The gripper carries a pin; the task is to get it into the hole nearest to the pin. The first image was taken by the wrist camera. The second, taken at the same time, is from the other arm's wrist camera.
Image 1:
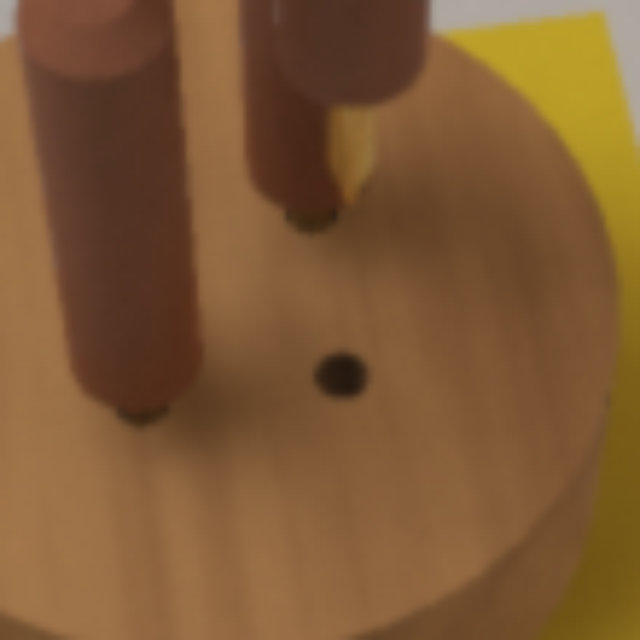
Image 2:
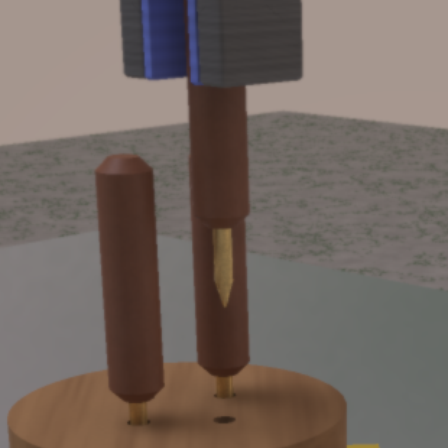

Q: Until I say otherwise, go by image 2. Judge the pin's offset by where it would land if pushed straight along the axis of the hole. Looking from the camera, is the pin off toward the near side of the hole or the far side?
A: Far side
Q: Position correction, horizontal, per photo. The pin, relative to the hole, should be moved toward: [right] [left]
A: Left
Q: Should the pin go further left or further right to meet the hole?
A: left
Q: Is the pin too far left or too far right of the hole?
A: right
